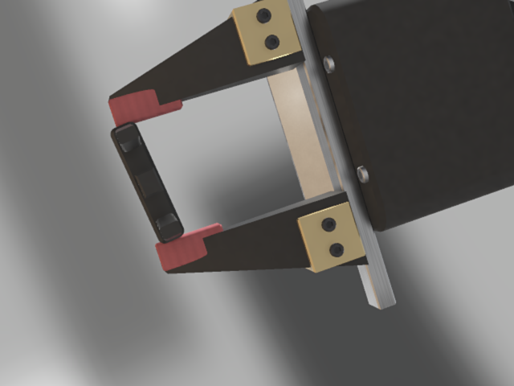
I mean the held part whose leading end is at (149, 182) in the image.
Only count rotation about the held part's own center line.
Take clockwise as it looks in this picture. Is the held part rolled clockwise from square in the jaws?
no
